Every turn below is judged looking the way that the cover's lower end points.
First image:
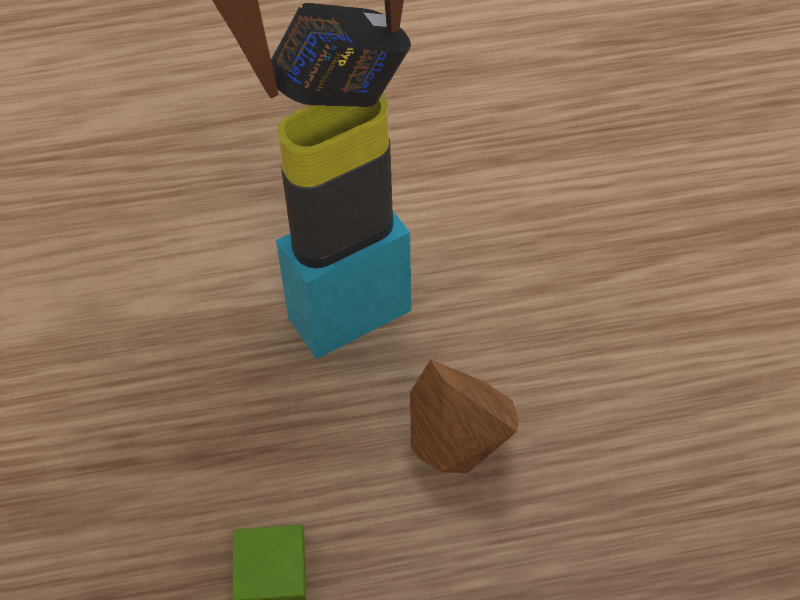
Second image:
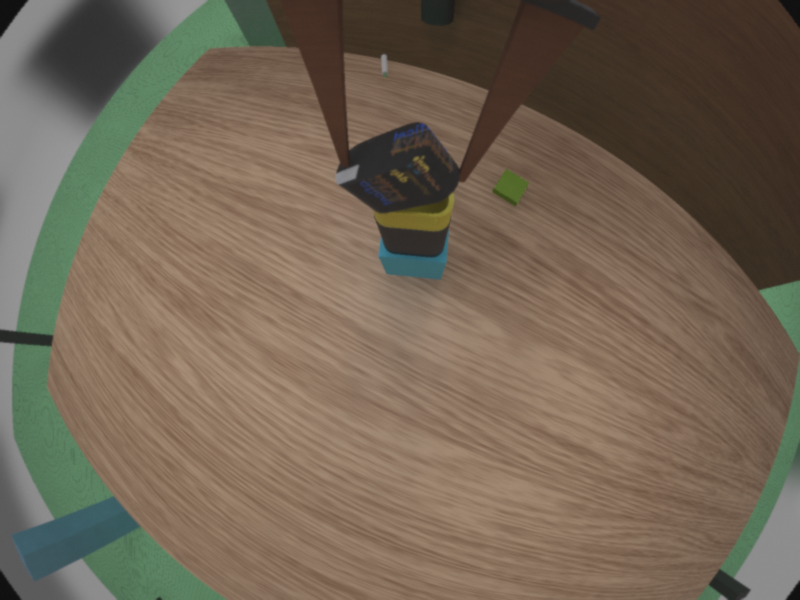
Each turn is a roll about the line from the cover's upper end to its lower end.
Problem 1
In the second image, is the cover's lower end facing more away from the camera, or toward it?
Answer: away
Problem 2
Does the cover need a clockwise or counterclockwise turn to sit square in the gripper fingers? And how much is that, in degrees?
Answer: counterclockwise, 2.2°
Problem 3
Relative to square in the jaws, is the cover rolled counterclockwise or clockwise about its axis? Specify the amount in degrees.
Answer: clockwise, 2.2°
